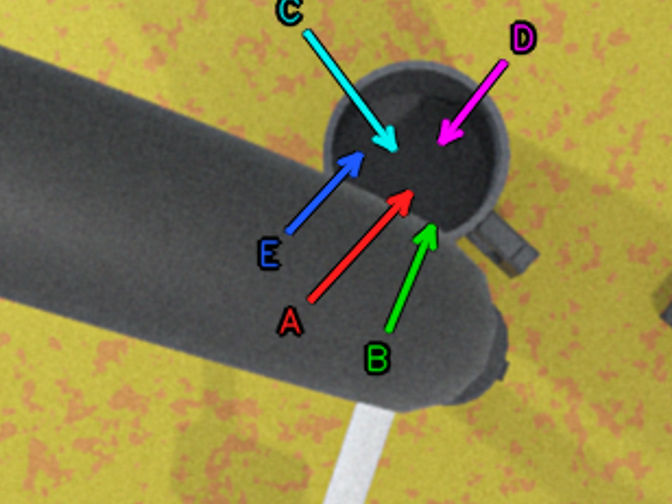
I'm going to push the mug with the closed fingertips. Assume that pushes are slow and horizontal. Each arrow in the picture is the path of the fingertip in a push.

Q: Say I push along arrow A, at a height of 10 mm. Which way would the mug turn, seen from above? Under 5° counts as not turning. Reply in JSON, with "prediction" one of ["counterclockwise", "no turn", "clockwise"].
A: {"prediction": "no turn"}
